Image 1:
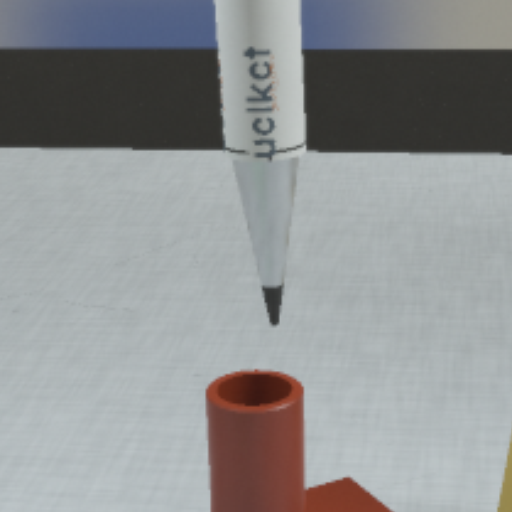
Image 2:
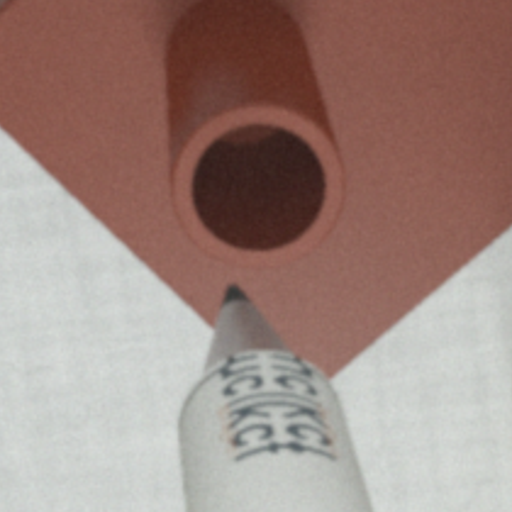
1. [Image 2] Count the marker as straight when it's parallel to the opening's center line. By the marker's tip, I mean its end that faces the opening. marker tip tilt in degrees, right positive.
-2
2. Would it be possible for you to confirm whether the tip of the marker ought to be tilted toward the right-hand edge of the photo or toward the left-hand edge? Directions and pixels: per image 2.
It ought to be tilted toward the right-hand edge.
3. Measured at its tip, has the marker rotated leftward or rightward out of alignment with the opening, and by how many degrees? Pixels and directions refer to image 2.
Leftward, 2°
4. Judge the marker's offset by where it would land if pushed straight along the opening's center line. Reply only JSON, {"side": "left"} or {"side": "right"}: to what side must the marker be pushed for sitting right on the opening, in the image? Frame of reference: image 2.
{"side": "right"}
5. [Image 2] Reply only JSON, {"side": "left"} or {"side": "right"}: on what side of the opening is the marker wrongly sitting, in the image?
{"side": "left"}
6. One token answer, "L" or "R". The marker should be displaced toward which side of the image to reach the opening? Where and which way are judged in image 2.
R
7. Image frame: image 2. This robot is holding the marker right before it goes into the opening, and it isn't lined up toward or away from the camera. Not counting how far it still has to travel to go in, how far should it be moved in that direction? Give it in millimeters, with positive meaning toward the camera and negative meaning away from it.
+5.4 mm
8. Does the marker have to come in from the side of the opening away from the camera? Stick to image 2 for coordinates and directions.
Yes
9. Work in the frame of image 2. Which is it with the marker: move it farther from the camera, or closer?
Move it closer to the camera, 5.4 mm.
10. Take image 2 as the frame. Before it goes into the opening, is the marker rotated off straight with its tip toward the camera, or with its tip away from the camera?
It's rotated with its tip away from the camera.
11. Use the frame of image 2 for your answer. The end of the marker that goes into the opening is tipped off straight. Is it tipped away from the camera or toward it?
away
